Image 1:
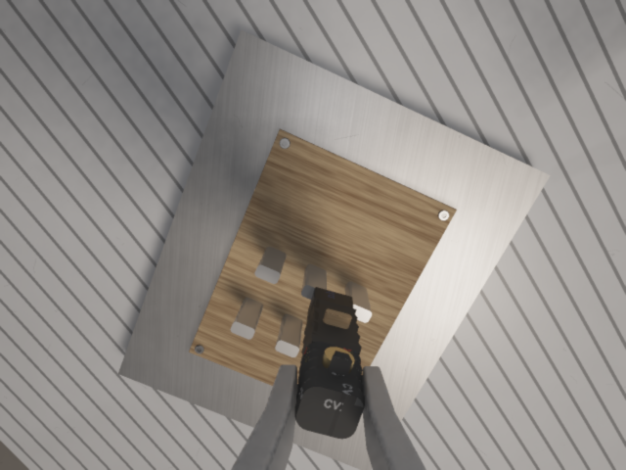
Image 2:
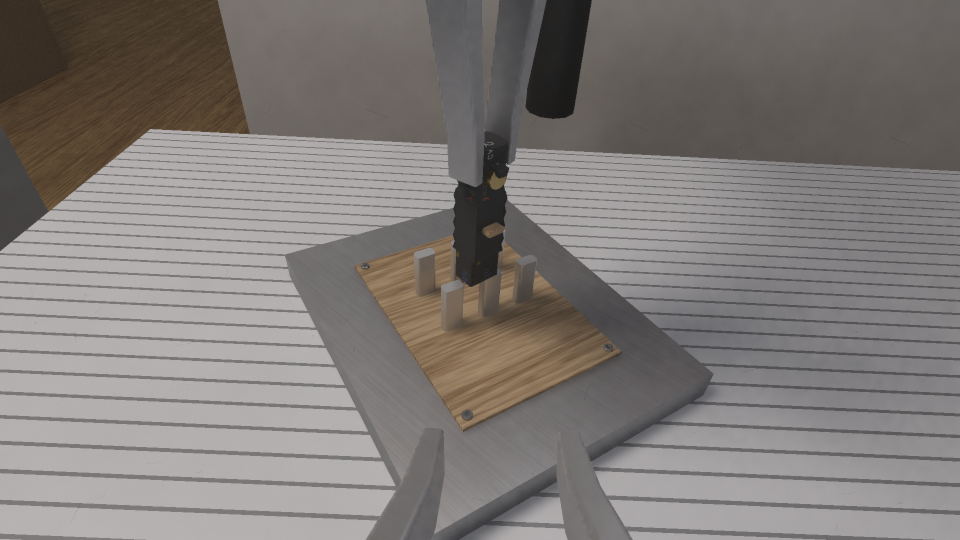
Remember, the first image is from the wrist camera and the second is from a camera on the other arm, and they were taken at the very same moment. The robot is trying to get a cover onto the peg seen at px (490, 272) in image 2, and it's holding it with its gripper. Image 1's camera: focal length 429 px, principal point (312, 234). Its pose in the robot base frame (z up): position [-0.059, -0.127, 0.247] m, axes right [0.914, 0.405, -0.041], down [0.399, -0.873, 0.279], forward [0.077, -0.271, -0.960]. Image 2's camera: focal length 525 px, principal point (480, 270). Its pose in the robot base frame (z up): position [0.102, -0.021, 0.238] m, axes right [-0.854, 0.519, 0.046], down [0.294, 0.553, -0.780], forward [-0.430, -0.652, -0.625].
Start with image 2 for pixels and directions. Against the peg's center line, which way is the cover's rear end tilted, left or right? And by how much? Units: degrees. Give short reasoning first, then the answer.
Leading end at (476, 274)
50 mm back along its center line: (480, 196)
If it were straight, that would be at (480, 196)
The difference has a component of 0.0 px left
At about 2.01 px/mm, that's 0.0 / 2.01 = 0.0 mm
Its rear end leans asin(0.0 / 50) = 0° that way
=> 0 degrees
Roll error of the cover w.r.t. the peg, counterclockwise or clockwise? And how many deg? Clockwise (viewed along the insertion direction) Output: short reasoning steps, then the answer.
Across its leading end, its midline runs from (462, 281) to (489, 268)
Matched to the peg, that would run from (461, 279) to (490, 269)
So it's rolled about 8° counterclockwise
=> Counterclockwise, 8 degrees
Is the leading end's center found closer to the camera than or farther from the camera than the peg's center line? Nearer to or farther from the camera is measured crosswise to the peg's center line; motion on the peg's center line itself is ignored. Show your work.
Image 2: leading end at (476, 274), peg at (490, 272)
Image 1: leading end at (330, 304), peg at (313, 294)
Let g be the gap along the axis, d the offset away from image 2's camera, and s the offset to the right in image 2
s ≈ -8.2 mm
In image 2 it looks -1.8 mm out along the axis: 0.78 g + 0.63 d + 0.01 s = -1.8
In image 1 it looks 8.5 mm across the axis (right is positive): -0.8 d - 0.6 s = 8.5
Solving: g = 1.4 mm, d = -4.5 mm
=> Closer
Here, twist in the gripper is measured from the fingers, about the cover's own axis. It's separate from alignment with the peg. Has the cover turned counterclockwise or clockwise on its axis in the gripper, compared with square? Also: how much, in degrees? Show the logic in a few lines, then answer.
Across its leading end, its midline runs from (462, 281) to (489, 268)
Square in the fingers, that would run from (466, 283) to (485, 266)
So it's rolled about 16° clockwise
=> Clockwise, 16 degrees
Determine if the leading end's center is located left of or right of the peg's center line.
Left
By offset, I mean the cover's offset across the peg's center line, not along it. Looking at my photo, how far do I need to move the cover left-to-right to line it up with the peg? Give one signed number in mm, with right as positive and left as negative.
+8.2 mm
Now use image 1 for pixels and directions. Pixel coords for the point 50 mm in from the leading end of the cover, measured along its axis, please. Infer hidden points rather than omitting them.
(329, 360)
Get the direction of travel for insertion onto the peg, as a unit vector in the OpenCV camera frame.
[0.04, -0.28, 0.96]
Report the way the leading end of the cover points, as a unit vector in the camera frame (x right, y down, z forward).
[0.04, -0.28, 0.96]
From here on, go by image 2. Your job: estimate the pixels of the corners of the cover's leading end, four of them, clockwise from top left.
(454, 274), (481, 262), (497, 274), (470, 288)
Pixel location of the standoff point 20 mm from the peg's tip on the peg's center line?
(493, 243)
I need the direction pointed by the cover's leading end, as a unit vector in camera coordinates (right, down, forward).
[-0.05, 0.78, 0.62]
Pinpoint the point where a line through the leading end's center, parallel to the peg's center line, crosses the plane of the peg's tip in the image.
(476, 276)
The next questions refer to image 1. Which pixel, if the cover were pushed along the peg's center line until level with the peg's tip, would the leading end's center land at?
(330, 302)
